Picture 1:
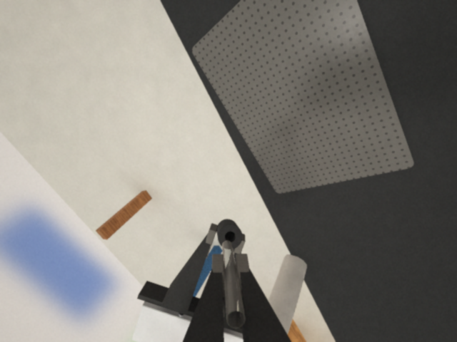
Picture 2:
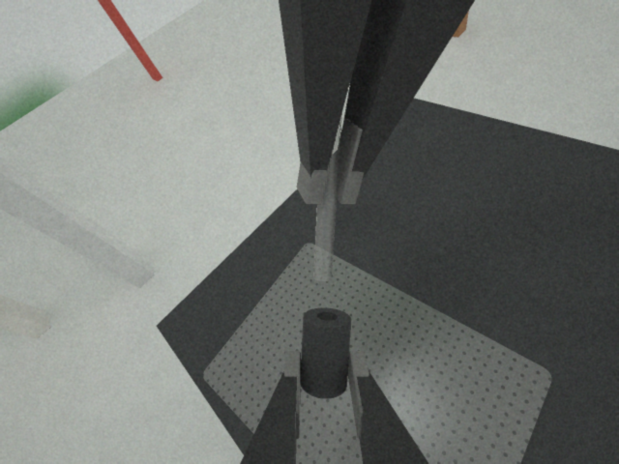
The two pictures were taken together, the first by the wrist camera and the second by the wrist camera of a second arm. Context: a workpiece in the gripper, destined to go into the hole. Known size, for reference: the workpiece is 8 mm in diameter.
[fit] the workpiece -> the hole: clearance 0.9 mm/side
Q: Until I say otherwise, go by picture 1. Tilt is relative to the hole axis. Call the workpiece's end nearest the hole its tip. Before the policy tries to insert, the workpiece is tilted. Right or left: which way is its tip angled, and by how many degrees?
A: Right, 2 degrees
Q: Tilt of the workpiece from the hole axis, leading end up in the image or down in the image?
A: up
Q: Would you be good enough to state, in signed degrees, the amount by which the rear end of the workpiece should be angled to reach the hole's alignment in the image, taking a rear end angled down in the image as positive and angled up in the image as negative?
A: -6°
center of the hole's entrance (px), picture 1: (230, 236)
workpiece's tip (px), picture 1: (226, 245)
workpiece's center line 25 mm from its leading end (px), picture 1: (228, 258)
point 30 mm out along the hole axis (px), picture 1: (234, 245)
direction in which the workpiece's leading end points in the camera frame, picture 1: [-0.05, -0.03, 1.00]
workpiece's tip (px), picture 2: (322, 278)
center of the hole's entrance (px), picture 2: (327, 316)
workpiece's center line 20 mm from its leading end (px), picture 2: (324, 233)
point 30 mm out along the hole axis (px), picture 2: (330, 251)
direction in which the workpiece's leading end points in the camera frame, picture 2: [-0.05, 0.98, 0.21]
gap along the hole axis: 18.8 mm
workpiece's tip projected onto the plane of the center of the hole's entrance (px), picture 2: (320, 319)
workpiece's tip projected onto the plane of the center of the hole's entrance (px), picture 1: (225, 239)
